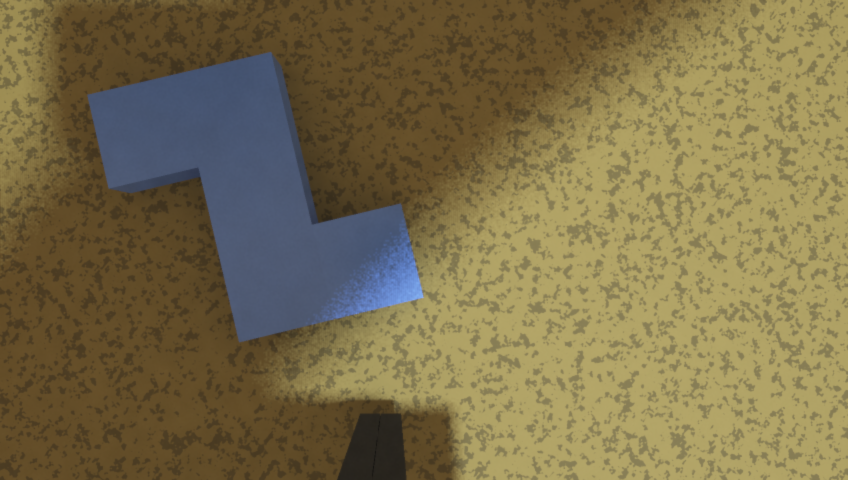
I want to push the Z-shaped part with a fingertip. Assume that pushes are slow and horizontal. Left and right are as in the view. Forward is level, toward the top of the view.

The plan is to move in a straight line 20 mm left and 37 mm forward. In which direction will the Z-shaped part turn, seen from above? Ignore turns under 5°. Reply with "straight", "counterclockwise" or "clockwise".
straight
